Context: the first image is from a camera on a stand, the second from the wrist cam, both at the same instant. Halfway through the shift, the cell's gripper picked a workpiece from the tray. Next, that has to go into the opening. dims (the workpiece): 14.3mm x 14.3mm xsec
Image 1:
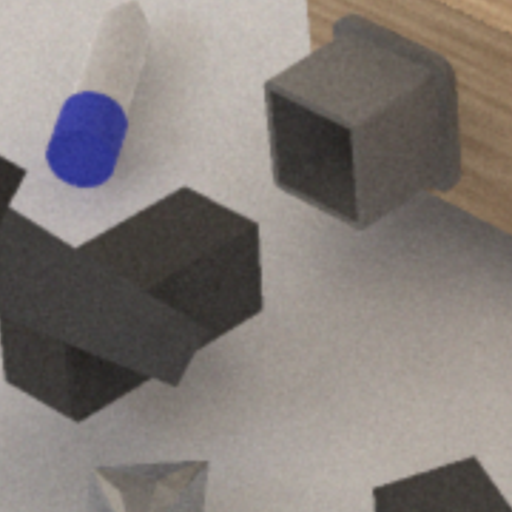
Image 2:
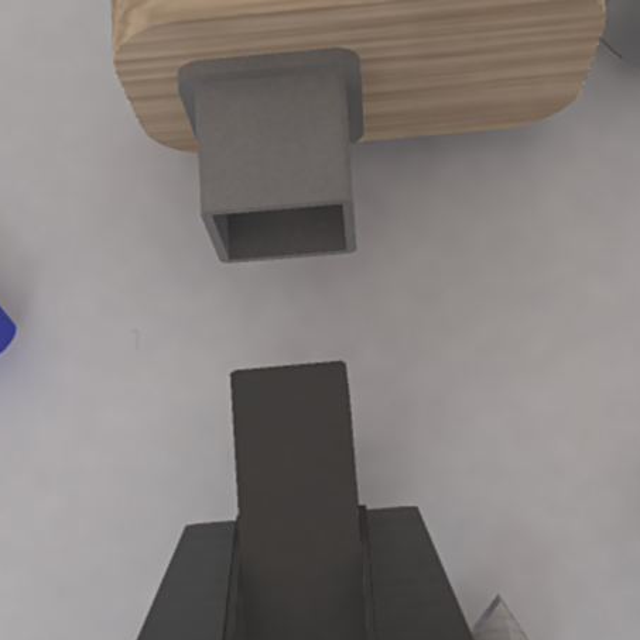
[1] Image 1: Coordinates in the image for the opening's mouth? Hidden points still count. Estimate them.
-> [314, 156]
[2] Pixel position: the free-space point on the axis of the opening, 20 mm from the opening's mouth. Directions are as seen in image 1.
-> [212, 222]
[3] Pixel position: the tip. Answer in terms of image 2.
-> [292, 381]
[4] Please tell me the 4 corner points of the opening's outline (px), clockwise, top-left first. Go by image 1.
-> [270, 89], [350, 129], [358, 223], [279, 181]
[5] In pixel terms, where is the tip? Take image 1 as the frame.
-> [227, 246]
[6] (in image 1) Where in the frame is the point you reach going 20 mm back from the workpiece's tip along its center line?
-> [122, 308]
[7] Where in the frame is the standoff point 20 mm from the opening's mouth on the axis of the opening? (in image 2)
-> [291, 388]
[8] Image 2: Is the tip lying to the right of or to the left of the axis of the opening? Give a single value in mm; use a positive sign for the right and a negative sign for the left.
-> 0.1
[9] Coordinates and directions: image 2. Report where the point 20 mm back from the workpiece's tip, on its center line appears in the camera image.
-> [303, 533]
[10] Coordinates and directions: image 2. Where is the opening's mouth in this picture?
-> [282, 233]
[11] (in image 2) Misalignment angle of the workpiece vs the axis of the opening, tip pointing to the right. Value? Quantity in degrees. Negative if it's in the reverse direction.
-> -1
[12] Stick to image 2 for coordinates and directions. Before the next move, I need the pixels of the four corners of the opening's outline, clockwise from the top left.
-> [211, 214], [342, 203], [347, 250], [229, 260]
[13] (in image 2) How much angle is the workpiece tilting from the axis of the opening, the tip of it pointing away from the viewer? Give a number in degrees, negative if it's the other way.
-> 4
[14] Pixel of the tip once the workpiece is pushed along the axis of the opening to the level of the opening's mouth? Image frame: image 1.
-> [316, 188]
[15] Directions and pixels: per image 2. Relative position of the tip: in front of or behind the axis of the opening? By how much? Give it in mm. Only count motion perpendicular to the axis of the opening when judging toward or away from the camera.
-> 5.5 mm behind
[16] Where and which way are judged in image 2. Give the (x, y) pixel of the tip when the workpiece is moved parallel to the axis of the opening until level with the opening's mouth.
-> [284, 249]
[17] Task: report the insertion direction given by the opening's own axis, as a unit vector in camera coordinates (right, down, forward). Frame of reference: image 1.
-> [0.67, -0.54, 0.51]
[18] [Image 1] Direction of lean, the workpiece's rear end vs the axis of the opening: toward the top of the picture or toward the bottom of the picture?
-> Up
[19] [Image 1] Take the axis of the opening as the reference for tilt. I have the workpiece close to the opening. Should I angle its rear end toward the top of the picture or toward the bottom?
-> Bottom
